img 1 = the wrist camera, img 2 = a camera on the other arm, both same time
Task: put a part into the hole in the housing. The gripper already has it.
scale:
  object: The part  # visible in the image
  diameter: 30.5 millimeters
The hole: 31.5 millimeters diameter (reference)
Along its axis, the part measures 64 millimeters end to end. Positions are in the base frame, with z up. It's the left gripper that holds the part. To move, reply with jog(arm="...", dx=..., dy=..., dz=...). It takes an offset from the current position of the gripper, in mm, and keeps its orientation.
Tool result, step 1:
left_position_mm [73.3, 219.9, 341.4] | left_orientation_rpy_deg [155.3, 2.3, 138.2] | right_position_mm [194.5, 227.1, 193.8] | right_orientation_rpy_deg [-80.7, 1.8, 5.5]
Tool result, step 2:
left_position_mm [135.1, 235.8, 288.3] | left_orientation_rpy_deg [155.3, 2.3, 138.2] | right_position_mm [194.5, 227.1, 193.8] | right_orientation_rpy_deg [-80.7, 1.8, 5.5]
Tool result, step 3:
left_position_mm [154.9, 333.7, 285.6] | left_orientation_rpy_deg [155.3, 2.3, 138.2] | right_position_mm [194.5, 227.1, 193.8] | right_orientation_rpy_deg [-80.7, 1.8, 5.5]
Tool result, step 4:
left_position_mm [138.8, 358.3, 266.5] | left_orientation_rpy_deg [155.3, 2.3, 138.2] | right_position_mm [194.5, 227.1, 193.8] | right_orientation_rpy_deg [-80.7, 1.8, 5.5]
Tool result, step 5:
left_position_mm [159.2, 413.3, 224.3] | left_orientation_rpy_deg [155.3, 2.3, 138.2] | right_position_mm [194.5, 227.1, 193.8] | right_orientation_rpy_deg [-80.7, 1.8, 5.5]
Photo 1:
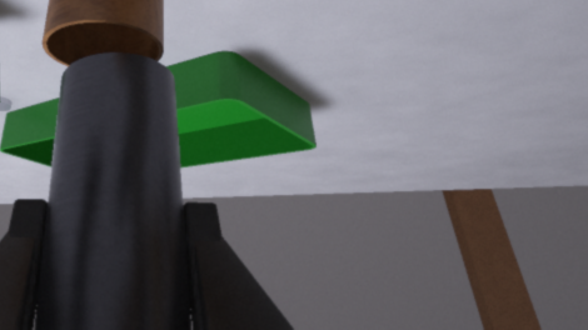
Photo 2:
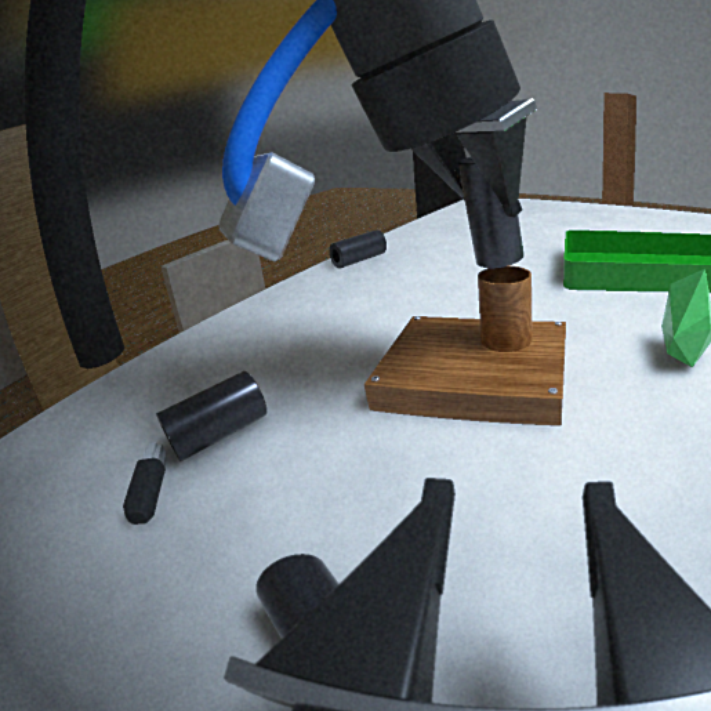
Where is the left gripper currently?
[159.2, 413.3, 224.3]
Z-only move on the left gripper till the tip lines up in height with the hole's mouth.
jog(arm="left", dx=0.0, dy=0.0, dz=-9.4)
